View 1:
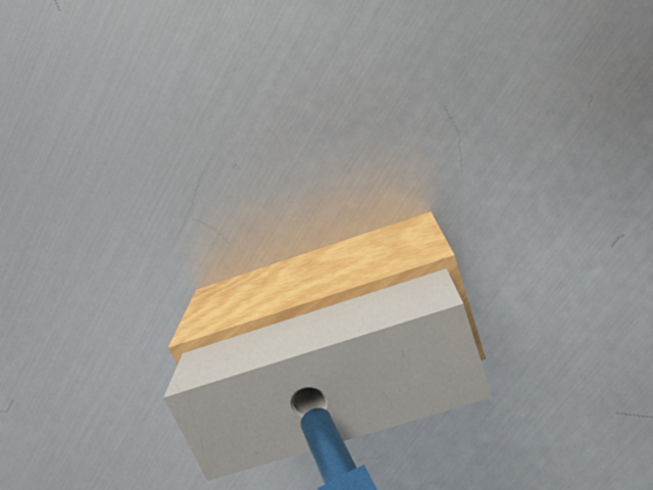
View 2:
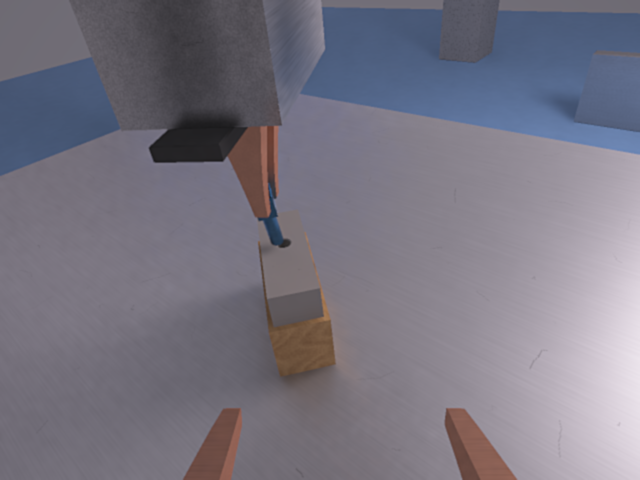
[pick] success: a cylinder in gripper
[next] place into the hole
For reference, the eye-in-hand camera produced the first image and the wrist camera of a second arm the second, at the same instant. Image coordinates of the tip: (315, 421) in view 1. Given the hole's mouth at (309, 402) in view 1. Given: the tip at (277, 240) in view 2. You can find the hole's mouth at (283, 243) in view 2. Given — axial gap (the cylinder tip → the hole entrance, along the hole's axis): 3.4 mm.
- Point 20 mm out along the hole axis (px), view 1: (306, 456)
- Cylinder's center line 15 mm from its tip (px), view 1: (333, 460)
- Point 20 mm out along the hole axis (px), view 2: (278, 214)
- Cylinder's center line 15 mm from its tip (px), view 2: (271, 224)
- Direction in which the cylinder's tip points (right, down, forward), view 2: [0.12, 0.59, 0.80]
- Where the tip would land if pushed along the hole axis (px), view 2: (277, 244)
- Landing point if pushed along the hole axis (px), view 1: (316, 413)
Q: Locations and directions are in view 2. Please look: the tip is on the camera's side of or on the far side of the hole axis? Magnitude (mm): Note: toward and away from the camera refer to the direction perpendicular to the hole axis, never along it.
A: 0.6 mm to the camera's side
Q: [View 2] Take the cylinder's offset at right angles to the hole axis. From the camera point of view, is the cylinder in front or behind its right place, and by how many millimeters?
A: In front, 0.6 mm
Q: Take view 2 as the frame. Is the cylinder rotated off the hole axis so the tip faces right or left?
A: Right
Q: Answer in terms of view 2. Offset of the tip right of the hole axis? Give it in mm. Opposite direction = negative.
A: -3.5
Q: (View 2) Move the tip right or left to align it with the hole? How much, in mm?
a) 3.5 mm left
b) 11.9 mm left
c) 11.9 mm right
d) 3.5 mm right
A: d
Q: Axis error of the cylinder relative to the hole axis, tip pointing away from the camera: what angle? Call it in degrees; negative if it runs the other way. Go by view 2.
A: 16
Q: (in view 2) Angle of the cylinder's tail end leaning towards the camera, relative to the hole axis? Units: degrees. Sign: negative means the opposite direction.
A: 16
